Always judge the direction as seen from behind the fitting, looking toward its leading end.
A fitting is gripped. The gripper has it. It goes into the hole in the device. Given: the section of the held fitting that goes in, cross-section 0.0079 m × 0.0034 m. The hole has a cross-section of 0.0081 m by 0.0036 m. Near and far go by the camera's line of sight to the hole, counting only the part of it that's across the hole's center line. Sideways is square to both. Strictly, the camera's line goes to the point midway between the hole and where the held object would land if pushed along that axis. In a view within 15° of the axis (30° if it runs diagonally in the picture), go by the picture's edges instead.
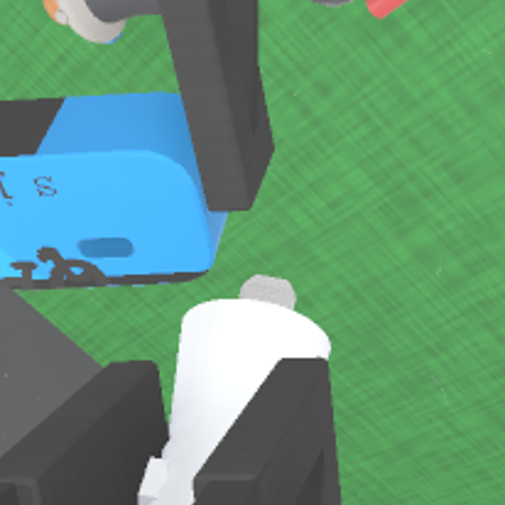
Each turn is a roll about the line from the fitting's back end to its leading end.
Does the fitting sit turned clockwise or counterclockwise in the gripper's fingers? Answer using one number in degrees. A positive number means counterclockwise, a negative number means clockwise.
-16
